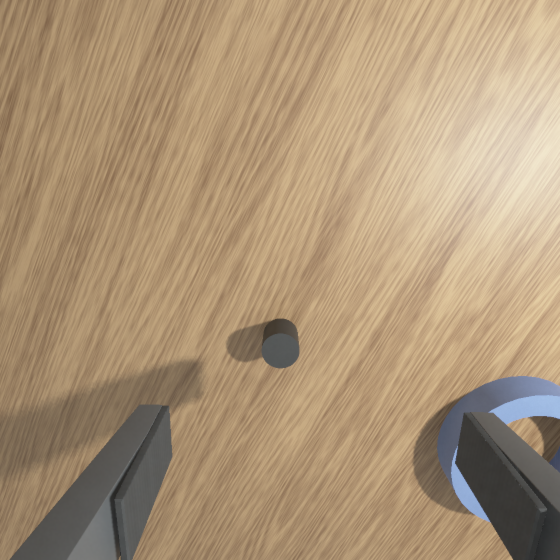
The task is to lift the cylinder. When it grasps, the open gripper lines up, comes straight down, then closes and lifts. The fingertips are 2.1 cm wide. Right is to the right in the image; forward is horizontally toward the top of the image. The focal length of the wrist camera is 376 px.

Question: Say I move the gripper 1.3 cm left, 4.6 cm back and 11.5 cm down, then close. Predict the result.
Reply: The fingers miss it, and close on air.
